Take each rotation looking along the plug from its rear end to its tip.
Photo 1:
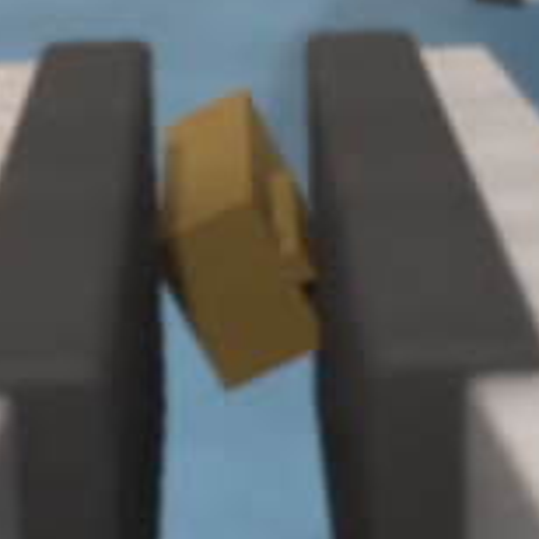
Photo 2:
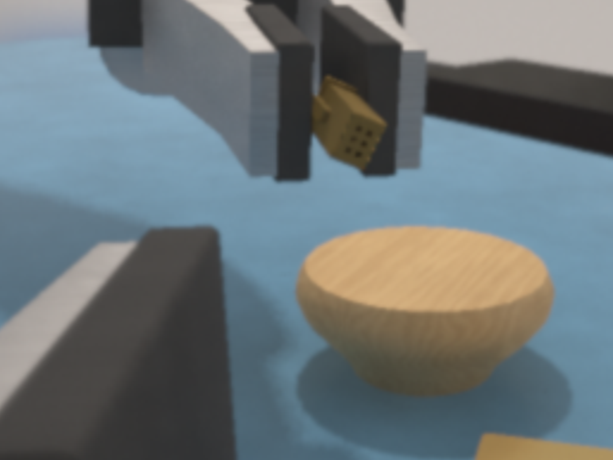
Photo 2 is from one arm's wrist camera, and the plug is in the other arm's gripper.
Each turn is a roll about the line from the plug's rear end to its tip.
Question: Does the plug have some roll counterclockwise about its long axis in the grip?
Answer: Yes
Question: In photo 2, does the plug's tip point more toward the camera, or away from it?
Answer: Toward
